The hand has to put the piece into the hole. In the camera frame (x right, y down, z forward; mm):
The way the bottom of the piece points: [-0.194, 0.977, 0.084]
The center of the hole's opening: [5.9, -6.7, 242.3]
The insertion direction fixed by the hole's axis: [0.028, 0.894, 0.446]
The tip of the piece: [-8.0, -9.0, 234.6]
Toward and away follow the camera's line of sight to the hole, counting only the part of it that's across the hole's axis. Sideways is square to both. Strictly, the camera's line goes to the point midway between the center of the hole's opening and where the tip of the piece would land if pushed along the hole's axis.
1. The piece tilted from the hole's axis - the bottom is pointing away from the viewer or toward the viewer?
toward
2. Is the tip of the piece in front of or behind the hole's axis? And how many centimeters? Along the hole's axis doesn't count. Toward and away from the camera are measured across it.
0.55 cm in front
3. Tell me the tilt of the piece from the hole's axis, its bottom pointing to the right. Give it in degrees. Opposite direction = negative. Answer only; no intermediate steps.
-13
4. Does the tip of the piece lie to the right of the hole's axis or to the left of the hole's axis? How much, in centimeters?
1.39 cm left
